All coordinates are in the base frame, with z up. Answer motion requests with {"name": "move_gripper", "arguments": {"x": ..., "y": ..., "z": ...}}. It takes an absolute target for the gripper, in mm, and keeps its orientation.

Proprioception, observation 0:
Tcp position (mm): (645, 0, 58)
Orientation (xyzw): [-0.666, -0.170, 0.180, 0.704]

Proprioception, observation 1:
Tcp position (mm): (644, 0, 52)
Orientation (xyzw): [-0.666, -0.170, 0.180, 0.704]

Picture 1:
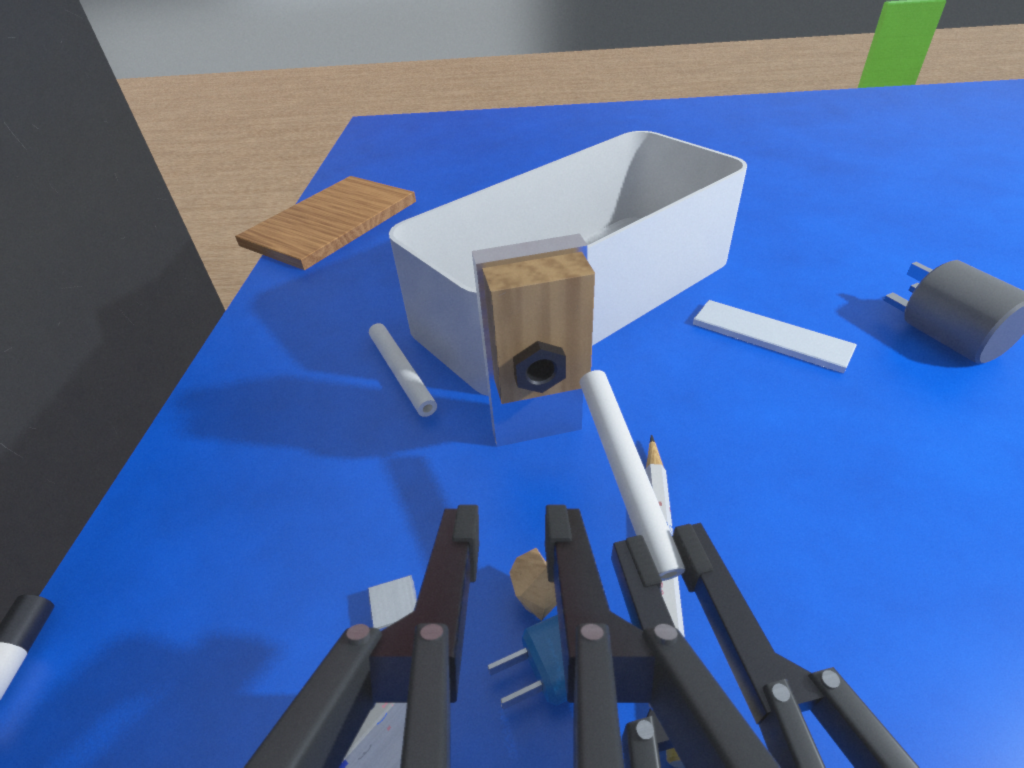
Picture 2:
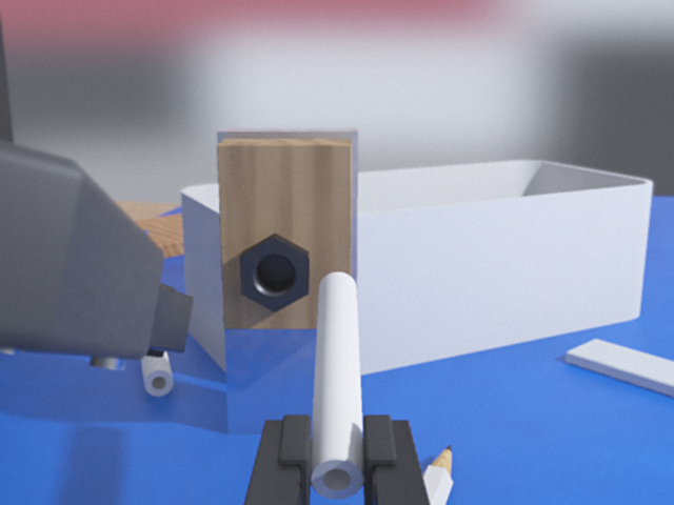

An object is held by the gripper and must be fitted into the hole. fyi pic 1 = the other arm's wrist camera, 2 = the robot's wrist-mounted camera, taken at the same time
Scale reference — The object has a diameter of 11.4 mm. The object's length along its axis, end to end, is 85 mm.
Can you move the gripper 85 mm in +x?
{"name": "move_gripper", "arguments": {"x": 729, "y": 0, "z": 52}}
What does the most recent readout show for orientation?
[-0.666, -0.170, 0.180, 0.704]
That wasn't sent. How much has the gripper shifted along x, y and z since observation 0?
(-1, 0, -6)
